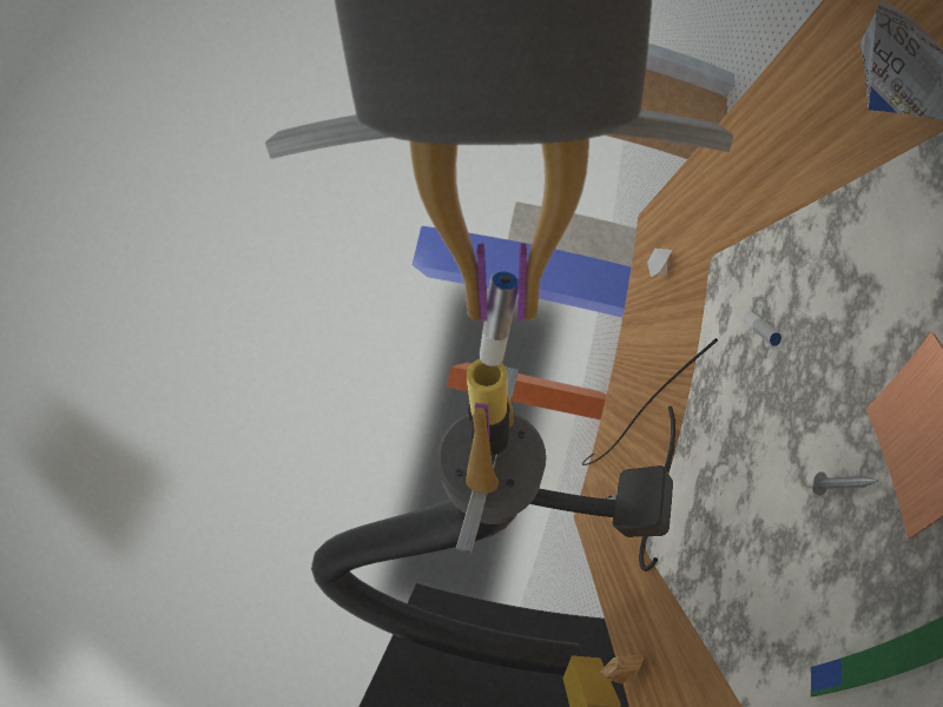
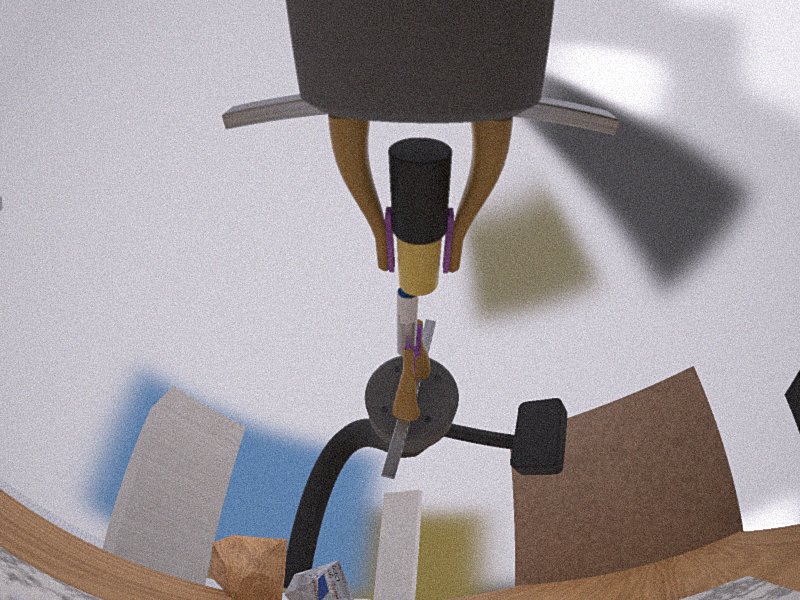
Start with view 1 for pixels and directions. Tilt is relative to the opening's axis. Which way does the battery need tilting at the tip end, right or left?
Right
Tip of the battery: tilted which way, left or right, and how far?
7.8° to the left
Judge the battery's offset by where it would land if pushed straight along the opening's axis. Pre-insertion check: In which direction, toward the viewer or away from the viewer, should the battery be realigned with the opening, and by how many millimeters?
Toward the viewer, 4 mm
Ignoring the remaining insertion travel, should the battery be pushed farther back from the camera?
No.
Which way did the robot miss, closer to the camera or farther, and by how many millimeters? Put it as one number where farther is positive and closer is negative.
+4 mm
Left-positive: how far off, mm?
-2 mm
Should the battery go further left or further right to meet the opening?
left
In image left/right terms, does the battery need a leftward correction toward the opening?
Yes
